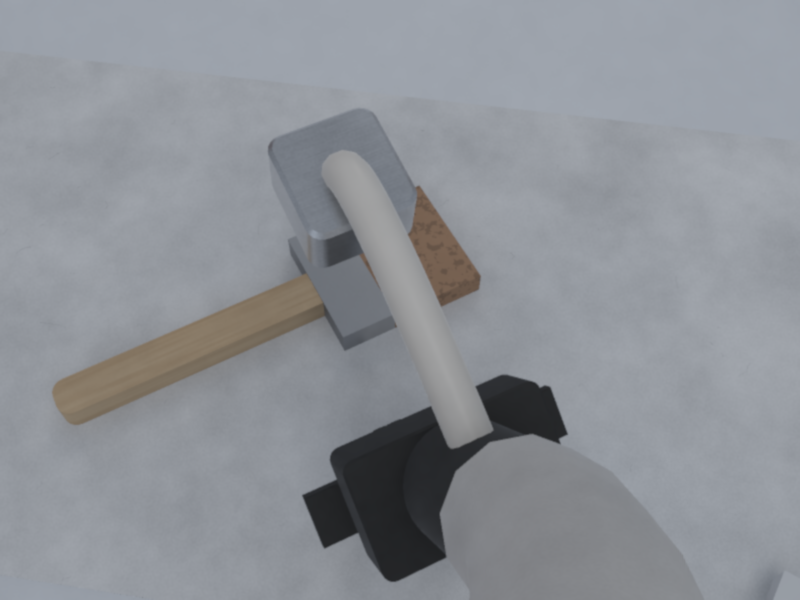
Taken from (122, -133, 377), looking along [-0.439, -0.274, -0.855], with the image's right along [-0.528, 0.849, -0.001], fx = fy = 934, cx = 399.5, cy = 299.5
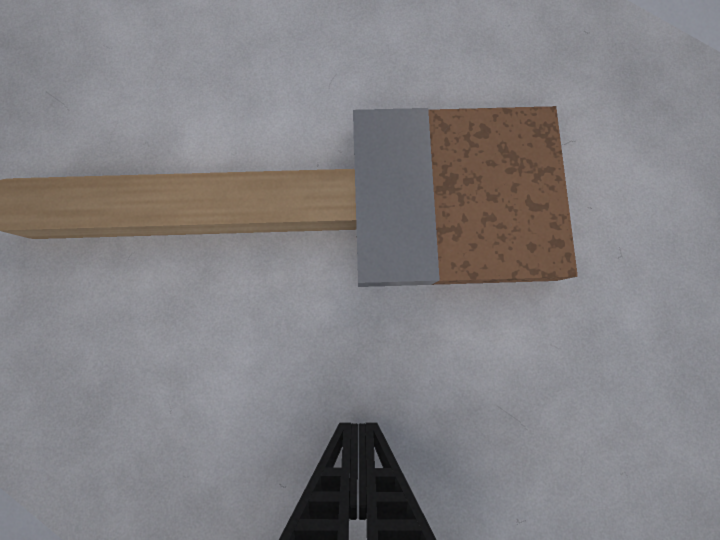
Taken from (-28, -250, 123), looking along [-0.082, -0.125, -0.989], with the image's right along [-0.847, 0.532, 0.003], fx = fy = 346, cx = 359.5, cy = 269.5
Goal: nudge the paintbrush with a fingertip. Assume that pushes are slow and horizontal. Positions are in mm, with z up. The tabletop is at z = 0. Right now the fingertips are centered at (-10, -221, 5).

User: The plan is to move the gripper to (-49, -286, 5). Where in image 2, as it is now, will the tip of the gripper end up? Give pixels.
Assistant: (353, 204)

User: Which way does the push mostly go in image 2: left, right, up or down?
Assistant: up

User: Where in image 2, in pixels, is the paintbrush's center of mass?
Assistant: (354, 200)

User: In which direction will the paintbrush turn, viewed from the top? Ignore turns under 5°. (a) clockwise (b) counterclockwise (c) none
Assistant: c

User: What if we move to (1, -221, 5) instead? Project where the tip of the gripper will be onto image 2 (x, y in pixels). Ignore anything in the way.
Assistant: (328, 449)

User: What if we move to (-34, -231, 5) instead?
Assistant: (403, 362)

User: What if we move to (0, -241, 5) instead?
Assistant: (299, 392)

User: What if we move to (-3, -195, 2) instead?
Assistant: (380, 512)
